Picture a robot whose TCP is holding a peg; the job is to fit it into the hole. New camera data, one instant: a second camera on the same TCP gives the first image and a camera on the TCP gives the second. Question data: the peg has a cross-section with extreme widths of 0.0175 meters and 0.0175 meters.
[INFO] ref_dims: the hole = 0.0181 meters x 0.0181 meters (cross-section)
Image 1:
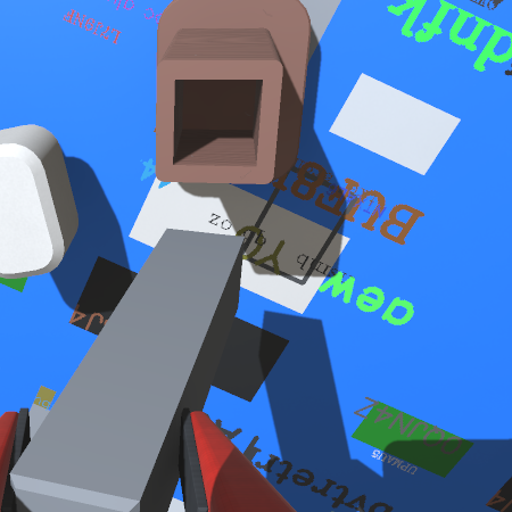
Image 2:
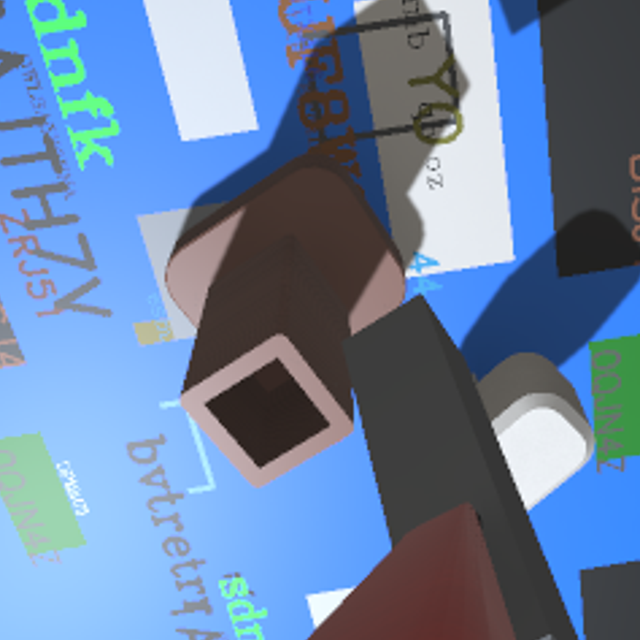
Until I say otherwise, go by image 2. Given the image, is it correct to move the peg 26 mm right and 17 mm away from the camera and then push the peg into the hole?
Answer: Not yet. That move goes the wrong way. Tilt the peg's back end 7 deg left and 6 deg toward the camera, pivoting on its leading end. Move the peg 26 mm left and 17 mm away from the camera. Then guide it straight in.
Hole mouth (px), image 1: (216, 123)
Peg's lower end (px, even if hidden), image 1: (204, 266)
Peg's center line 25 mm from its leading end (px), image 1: (179, 316)
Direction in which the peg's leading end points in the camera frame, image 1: [0.30, -0.49, 0.82]
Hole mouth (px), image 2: (268, 414)
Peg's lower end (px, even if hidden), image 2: (403, 347)
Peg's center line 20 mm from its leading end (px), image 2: (422, 406)
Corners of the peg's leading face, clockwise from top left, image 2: (349, 339), (417, 297), (455, 355), (390, 394)
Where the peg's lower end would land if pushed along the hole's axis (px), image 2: (402, 339)
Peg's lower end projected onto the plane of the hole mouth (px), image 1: (204, 259)
